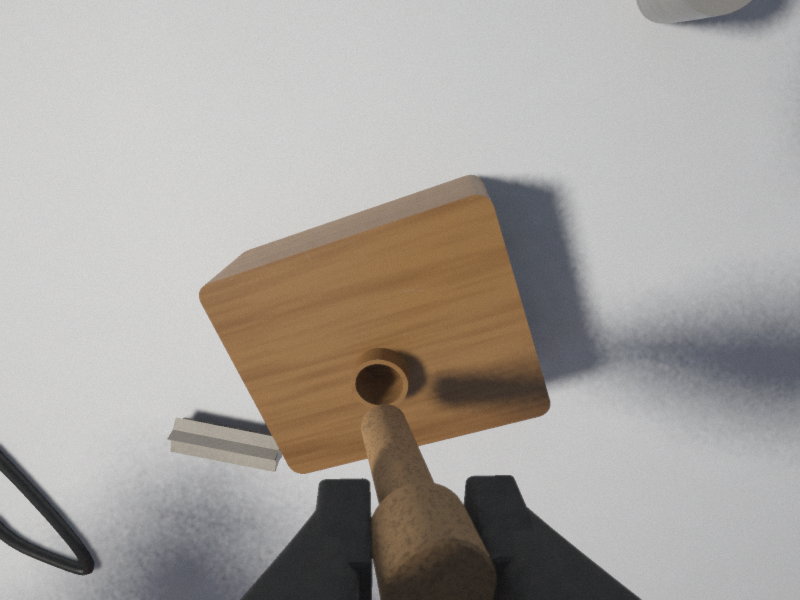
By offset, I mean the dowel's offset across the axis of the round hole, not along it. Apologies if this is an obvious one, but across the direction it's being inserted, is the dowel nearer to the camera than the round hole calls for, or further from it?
further
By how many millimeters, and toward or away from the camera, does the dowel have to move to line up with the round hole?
2 mm toward the camera.
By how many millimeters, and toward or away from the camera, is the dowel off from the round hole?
2 mm away from the camera.
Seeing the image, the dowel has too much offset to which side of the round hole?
The right
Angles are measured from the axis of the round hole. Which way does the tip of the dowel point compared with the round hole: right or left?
Left
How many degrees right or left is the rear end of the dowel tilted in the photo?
12.7° right.
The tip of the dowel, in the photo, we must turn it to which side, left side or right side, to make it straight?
right
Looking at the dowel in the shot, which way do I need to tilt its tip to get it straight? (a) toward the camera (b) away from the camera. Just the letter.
a
